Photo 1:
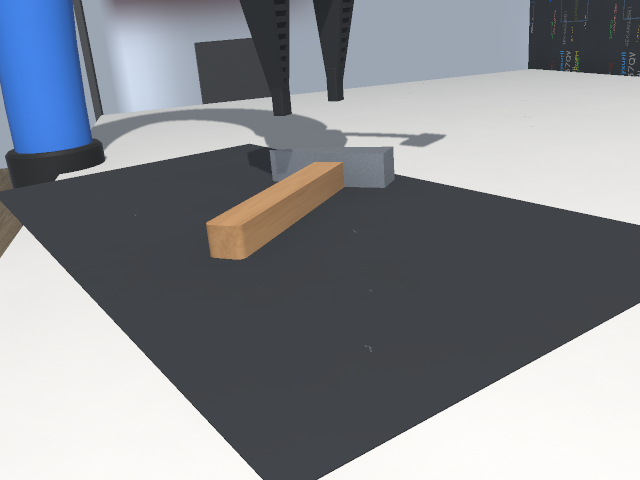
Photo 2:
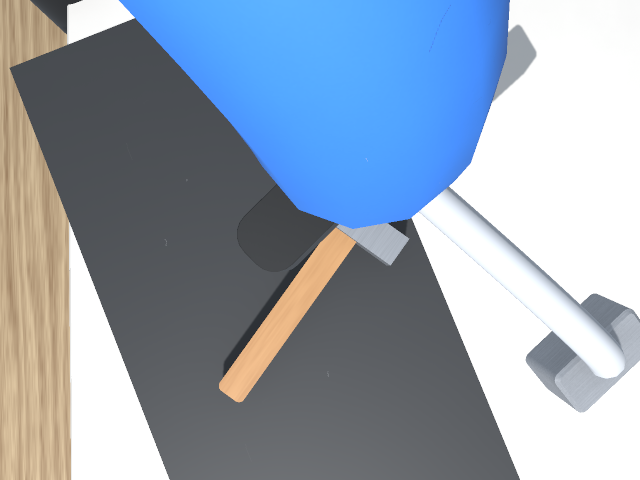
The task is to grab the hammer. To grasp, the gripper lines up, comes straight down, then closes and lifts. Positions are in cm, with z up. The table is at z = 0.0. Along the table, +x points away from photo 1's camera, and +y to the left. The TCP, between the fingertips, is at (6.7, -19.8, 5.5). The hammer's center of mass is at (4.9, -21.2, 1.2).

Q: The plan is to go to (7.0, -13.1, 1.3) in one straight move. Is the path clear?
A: Yes.
